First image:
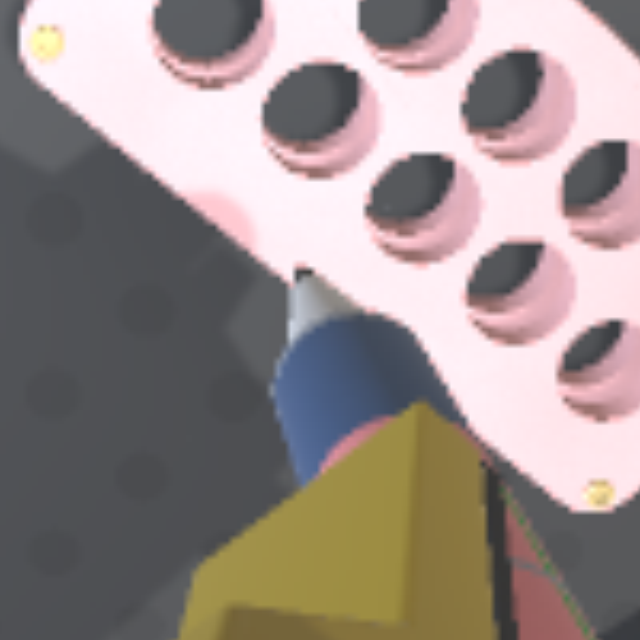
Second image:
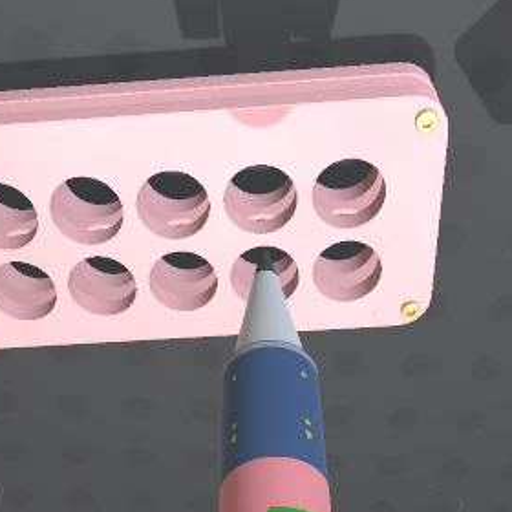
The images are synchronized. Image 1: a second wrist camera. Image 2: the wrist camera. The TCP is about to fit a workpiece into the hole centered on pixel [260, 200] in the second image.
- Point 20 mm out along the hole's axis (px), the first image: (338, 156)
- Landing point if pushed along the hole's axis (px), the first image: (270, 171)
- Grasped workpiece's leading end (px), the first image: (301, 270)
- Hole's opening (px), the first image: (321, 120)
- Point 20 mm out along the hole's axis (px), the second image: (262, 241)
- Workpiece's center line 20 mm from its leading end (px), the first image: (325, 324)
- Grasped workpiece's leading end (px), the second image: (264, 253)

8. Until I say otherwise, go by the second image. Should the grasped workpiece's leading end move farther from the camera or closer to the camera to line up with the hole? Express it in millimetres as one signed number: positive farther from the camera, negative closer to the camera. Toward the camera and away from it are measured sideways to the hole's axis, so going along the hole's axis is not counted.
+10.9

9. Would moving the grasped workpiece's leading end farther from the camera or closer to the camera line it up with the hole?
Farther
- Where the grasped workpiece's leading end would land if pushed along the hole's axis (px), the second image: (260, 157)

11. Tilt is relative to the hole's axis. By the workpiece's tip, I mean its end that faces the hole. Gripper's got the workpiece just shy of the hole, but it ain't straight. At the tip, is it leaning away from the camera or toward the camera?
Toward

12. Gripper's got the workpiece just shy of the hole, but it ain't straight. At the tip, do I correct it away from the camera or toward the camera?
Away

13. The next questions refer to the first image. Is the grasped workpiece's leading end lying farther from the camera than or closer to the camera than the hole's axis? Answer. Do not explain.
Farther

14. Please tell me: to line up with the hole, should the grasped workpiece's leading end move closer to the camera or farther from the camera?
Closer
